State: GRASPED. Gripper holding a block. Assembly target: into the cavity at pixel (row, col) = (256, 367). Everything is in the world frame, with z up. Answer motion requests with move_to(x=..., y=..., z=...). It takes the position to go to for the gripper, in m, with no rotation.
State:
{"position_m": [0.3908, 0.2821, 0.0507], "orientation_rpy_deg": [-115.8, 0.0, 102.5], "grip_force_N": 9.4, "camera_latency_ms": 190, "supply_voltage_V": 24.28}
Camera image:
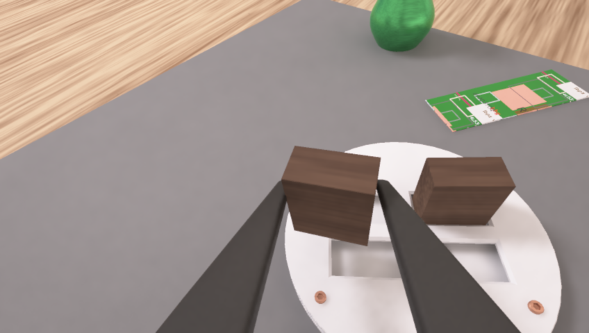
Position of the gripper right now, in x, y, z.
[0.3908, 0.2821, 0.0507]

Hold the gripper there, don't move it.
move_to(x=0.3908, y=0.2821, z=0.0507)
